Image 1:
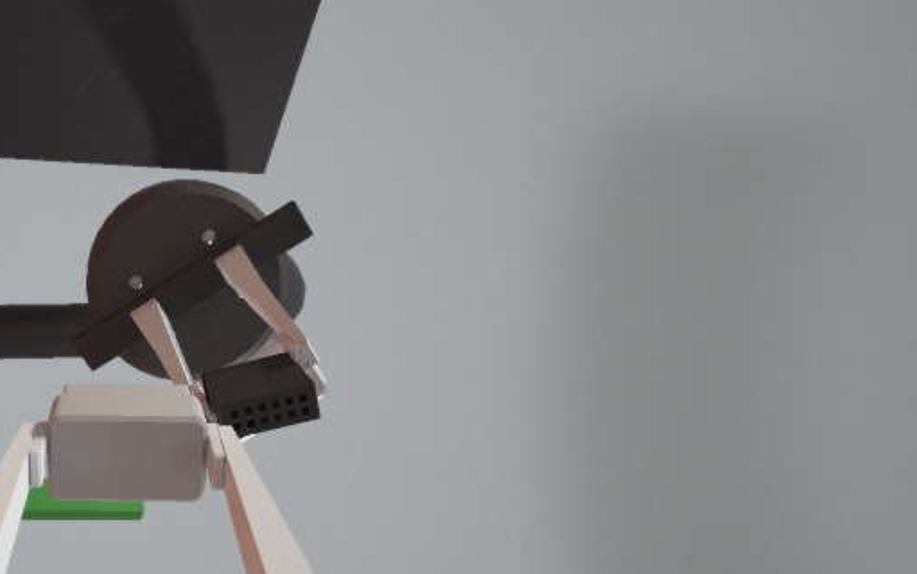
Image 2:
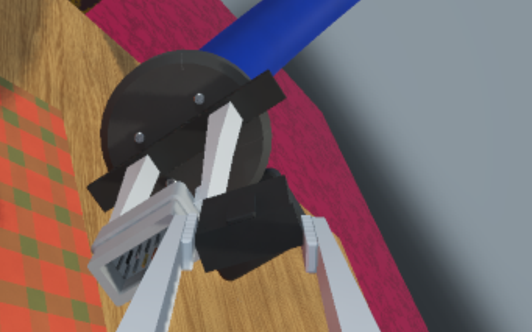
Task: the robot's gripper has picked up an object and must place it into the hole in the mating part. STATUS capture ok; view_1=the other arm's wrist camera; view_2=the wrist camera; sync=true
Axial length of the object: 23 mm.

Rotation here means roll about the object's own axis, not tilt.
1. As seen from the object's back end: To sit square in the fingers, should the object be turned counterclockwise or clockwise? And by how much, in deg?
clockwise, 19 degrees

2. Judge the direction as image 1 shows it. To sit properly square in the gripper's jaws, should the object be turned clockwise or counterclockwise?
counterclockwise

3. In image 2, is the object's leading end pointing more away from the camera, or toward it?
away

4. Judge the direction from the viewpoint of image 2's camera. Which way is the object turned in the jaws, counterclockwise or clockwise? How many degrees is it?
counterclockwise, 19 degrees

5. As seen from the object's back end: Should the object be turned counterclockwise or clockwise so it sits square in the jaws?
clockwise
